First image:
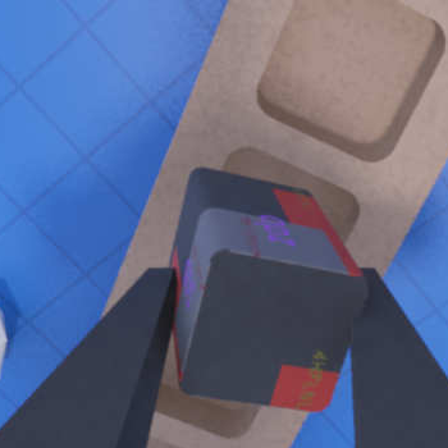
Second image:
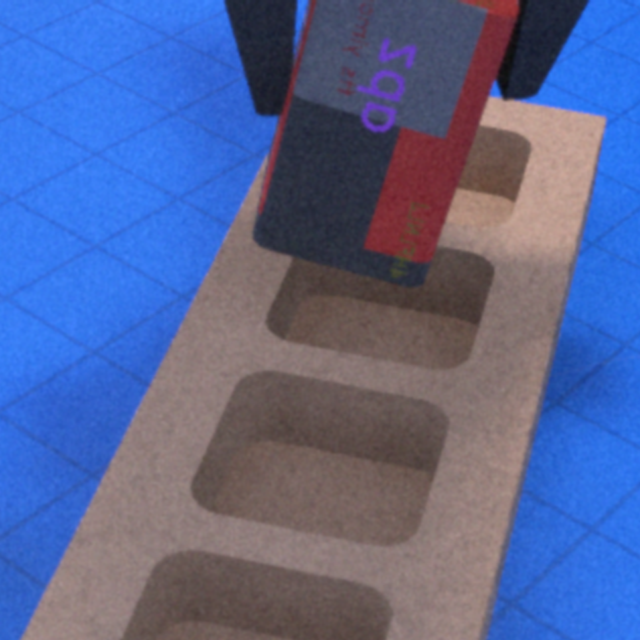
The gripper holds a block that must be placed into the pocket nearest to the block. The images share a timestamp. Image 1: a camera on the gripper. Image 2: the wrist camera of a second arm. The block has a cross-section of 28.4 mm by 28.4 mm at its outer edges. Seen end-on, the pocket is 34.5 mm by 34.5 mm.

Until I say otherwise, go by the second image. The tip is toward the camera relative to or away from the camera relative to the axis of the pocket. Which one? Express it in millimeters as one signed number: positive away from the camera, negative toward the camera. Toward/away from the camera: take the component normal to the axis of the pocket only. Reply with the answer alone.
2
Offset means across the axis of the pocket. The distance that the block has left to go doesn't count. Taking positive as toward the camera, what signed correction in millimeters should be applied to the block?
+2 mm
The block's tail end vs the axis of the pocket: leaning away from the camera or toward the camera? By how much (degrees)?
Away, 1 degree
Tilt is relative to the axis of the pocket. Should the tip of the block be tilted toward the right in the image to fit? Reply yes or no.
yes
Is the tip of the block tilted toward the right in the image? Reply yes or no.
no
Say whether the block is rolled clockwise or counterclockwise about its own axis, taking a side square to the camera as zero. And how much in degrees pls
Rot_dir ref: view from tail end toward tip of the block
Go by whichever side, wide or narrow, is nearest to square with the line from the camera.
Counterclockwise, 5 degrees
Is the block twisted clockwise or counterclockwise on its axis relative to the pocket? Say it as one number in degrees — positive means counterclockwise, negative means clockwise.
9
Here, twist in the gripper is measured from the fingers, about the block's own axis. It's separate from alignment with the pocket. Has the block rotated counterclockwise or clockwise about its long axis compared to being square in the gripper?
Clockwise
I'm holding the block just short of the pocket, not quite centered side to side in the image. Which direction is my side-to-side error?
Leftward.
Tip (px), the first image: (239, 237)
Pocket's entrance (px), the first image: (272, 232)
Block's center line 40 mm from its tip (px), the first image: (267, 316)
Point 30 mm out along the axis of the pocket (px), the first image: (266, 280)
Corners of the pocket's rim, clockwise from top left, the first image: (234, 138), (368, 199), (306, 318), (179, 264)
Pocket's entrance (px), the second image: (383, 295)
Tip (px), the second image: (343, 221)
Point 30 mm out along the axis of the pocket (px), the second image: (396, 137)
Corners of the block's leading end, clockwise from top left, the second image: (268, 153), (429, 198), (423, 292), (249, 246)
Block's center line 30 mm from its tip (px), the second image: (392, 57)
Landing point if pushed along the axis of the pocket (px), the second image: (339, 286)
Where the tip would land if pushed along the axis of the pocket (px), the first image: (243, 219)
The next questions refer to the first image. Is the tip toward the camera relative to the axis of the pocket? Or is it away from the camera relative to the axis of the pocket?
Toward
